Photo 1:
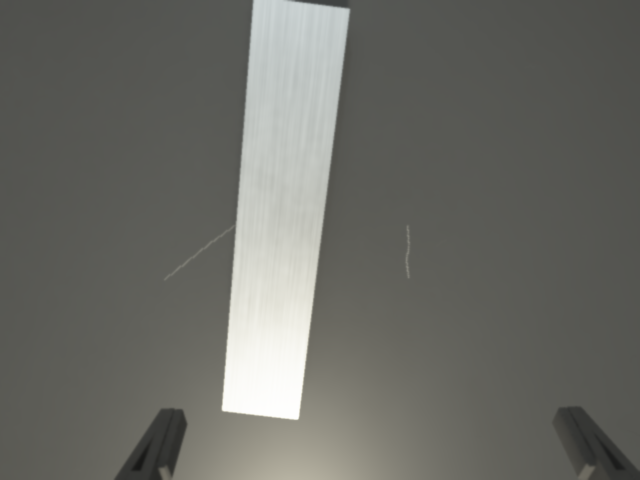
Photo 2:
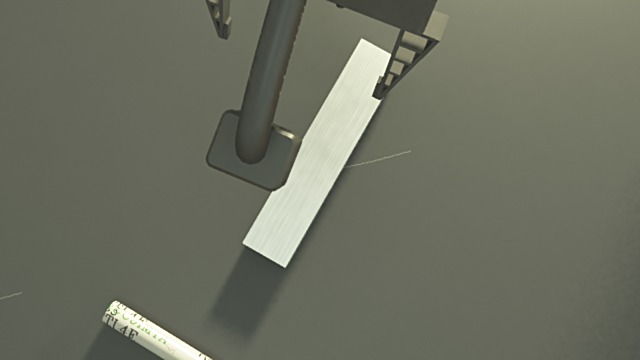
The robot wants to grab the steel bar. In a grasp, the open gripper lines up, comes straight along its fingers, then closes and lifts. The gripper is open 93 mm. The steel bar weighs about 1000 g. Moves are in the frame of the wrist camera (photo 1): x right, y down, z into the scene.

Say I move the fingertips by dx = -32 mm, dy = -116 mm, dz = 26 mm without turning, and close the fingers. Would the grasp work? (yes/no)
no

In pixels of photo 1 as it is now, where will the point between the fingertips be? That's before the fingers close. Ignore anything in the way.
[256, 9]

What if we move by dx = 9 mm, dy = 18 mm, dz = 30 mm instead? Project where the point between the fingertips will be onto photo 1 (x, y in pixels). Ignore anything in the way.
[386, 431]

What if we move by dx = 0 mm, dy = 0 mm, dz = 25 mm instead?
[359, 382]
